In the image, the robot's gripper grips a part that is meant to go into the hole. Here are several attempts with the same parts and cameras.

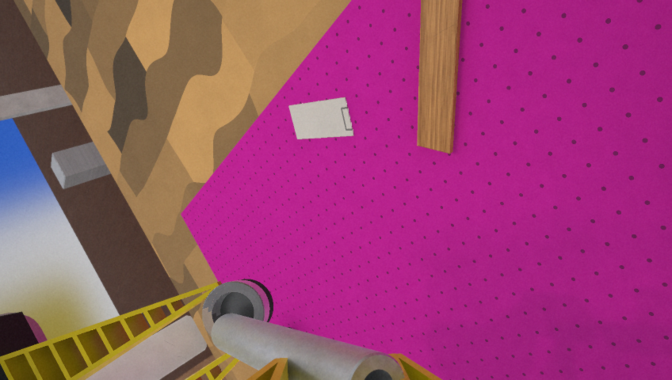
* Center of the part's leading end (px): x=229, y=332
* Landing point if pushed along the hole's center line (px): x=233, y=329

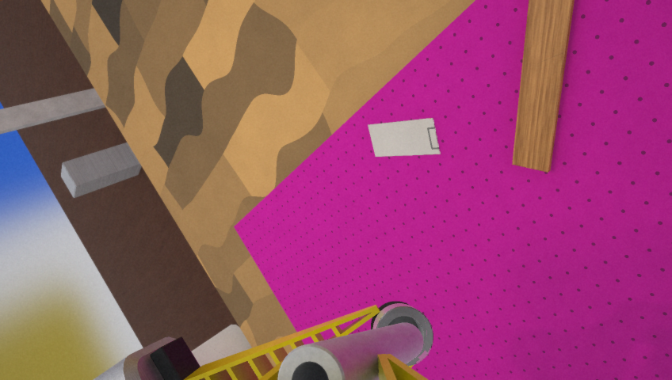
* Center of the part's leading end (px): x=405, y=341
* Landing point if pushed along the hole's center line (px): x=398, y=333

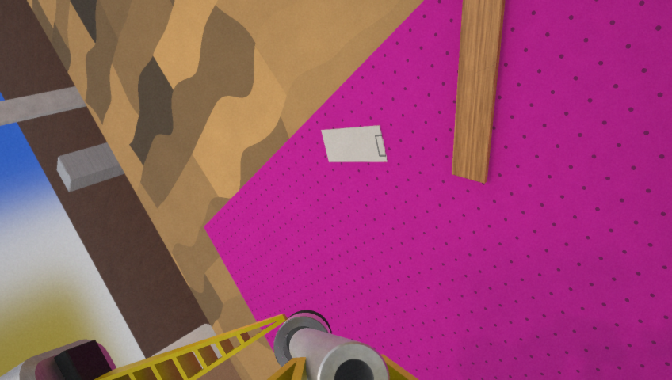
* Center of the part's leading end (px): x=307, y=346
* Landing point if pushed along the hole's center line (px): x=309, y=339

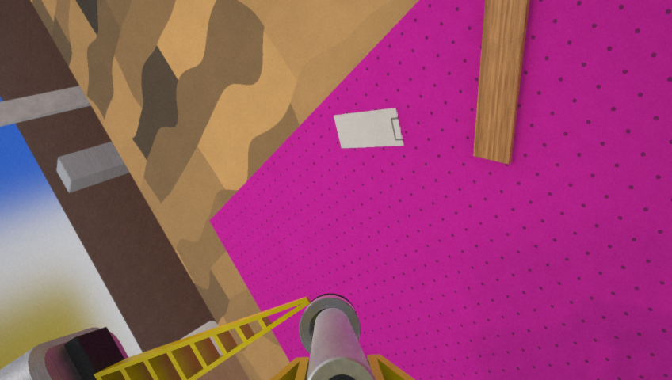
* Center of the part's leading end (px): x=332, y=325
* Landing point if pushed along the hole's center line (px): x=332, y=325

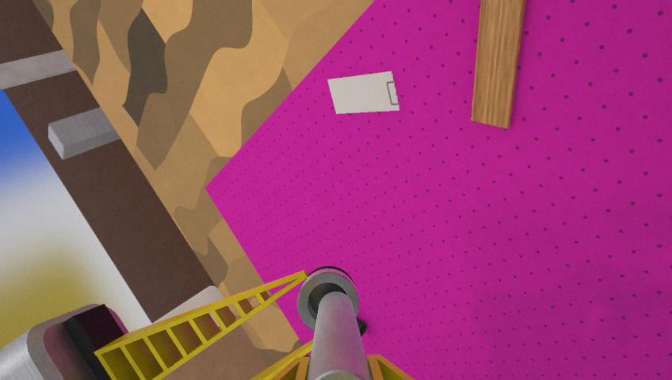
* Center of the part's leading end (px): x=335, y=309
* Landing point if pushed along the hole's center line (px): x=335, y=309

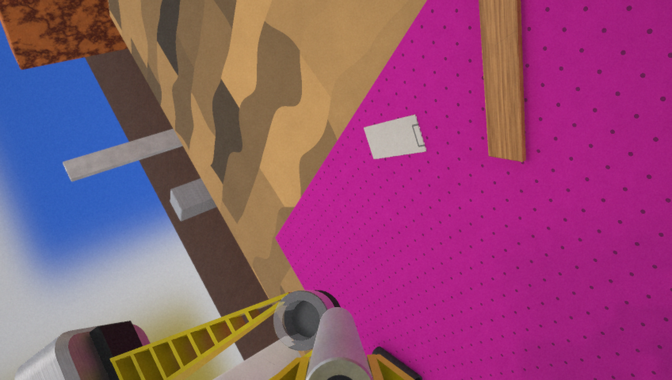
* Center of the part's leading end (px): x=337, y=325
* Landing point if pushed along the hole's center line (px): x=341, y=323

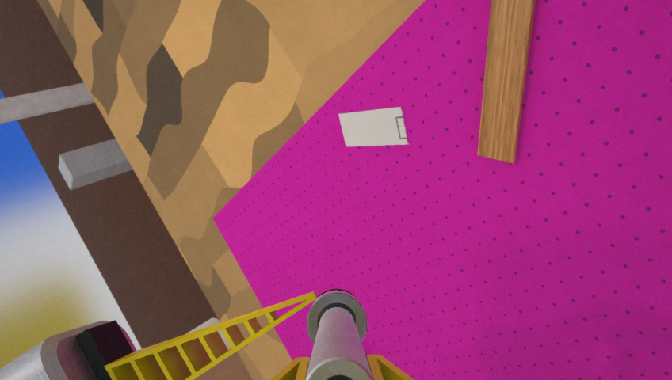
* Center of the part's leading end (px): x=337, y=325
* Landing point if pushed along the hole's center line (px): x=337, y=323

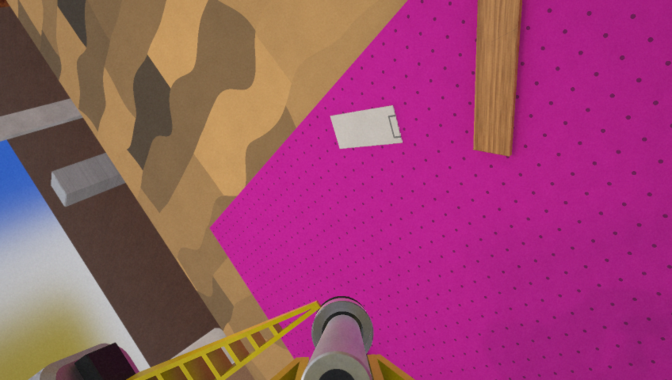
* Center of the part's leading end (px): x=342, y=332
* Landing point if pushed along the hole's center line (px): x=342, y=332
